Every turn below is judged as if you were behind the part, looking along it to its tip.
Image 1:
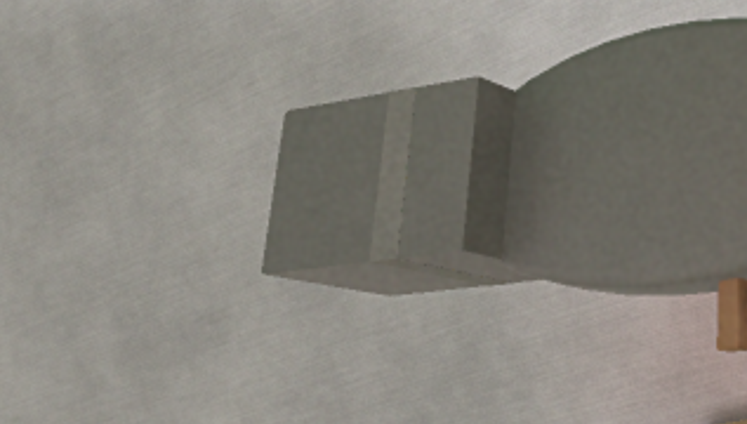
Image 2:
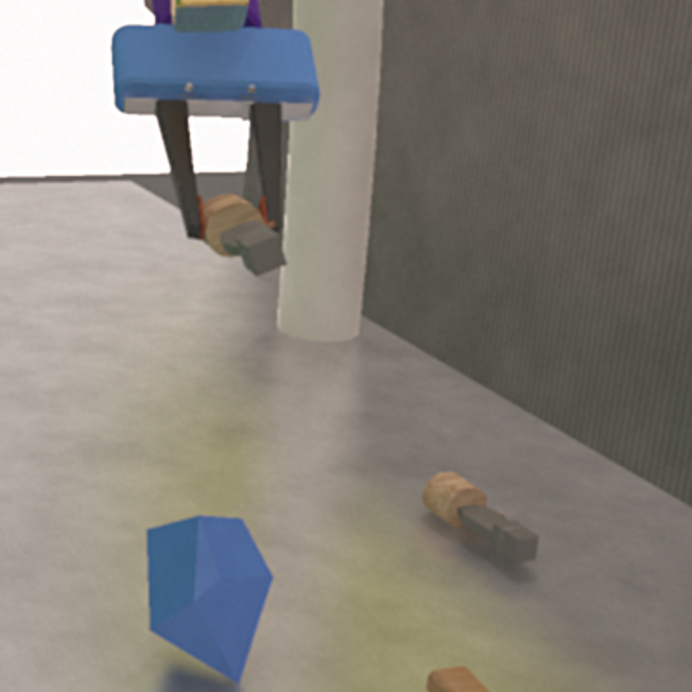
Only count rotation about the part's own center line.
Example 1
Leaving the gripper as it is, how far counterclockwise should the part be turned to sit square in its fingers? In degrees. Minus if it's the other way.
22
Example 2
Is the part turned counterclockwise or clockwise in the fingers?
clockwise
